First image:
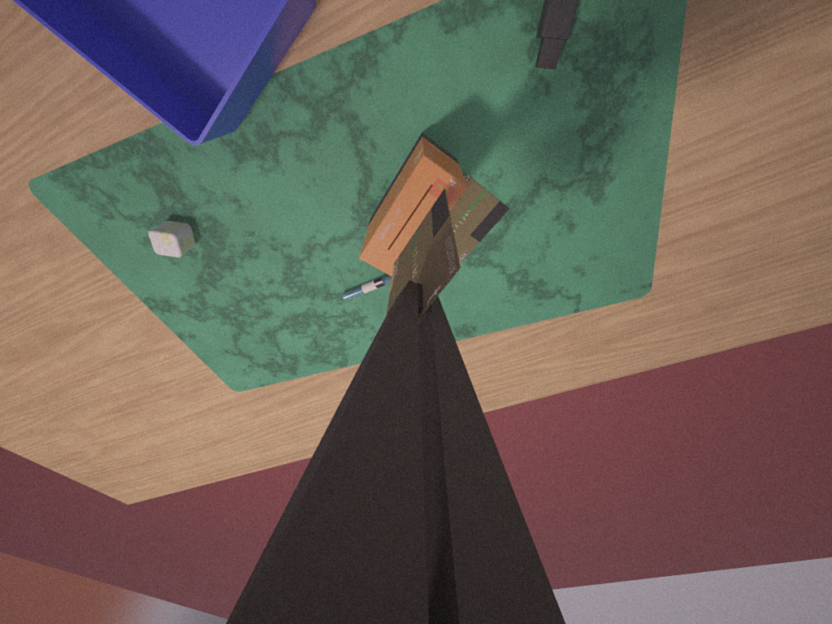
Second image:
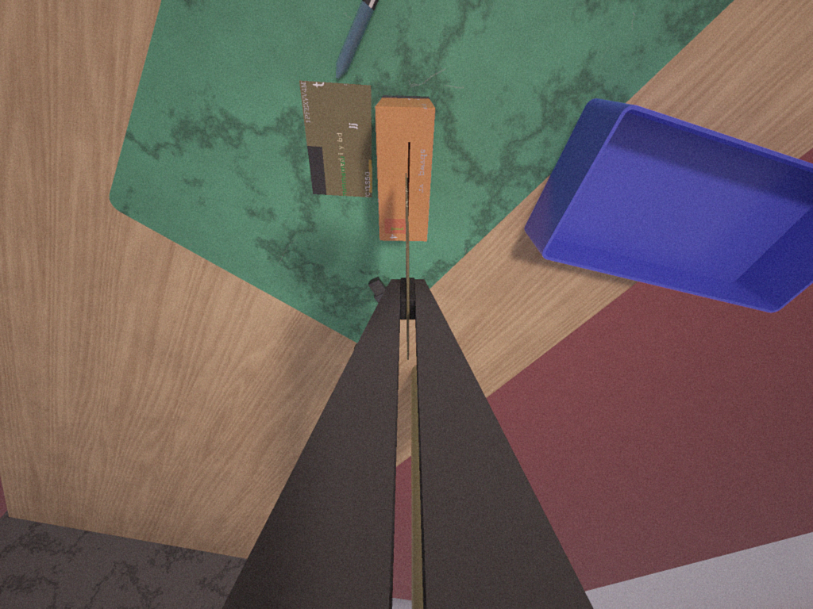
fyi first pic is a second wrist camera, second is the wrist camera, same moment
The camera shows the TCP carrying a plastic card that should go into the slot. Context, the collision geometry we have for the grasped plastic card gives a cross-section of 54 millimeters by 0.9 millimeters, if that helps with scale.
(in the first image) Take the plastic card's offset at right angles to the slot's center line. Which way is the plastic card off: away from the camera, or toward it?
toward
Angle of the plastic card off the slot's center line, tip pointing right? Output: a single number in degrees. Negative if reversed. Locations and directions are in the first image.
1
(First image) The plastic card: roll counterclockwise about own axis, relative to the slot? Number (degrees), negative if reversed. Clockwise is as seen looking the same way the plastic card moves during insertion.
1
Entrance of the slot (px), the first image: (408, 219)
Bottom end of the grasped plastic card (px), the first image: (417, 228)
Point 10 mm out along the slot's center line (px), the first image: (408, 225)
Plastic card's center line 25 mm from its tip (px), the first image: (417, 247)
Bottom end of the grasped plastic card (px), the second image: (406, 220)
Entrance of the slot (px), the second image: (408, 187)
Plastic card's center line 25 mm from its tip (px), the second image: (406, 238)
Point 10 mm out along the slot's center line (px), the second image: (408, 192)
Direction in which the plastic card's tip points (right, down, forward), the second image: [-0.01, -0.59, 0.81]
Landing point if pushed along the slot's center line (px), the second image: (406, 201)
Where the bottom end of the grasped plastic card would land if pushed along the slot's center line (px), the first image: (417, 208)
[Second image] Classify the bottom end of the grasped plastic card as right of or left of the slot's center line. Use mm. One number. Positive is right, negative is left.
-1
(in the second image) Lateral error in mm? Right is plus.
-1 mm
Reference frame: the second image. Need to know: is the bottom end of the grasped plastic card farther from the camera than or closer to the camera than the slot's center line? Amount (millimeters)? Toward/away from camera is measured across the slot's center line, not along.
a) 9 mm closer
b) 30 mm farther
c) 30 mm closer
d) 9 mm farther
d
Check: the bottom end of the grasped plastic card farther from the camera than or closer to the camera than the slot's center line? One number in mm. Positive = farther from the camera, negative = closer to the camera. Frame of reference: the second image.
9
